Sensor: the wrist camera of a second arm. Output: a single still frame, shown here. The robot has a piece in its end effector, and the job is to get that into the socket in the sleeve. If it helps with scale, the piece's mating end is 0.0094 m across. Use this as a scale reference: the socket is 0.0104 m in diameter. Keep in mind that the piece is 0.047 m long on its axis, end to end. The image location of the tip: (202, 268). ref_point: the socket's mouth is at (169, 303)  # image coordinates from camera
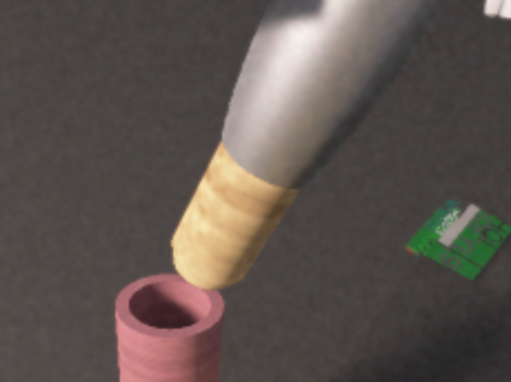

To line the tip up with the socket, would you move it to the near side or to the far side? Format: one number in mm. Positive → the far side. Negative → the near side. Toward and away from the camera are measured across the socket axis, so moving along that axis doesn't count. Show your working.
Tip at (202, 268), socket at (169, 303)
Gap along the axis ≈ 6.6 mm
Pushed straight in, it lands at (200, 313)
Its miss has a component of 8.5 px to the near side
Scale that way ≈ 4.71 px/mm
Offset = 8.5 / 4.71 = 1.8 mm
Answer: +1.8
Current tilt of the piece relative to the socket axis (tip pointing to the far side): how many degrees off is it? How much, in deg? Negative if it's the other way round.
+9
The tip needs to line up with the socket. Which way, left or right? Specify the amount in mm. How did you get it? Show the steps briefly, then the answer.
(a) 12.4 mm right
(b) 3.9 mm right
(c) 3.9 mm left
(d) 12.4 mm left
Tip at (202, 268), socket at (169, 303)
Gap along the axis ≈ 6.6 mm
Pushed straight in, it lands at (200, 313)
Its miss has a component of 31.0 px right
Scale that way ≈ 7.96 px/mm
Offset = 31.0 / 7.96 = 3.9 mm
Answer: c
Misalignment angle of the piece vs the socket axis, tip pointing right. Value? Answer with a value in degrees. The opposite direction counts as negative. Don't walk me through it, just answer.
-22
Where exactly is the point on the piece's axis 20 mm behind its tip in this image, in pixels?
(285, 122)
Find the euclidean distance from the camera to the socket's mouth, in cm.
8.1 cm
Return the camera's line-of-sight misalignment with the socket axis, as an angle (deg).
54 degrees
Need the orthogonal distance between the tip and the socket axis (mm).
4.3 mm
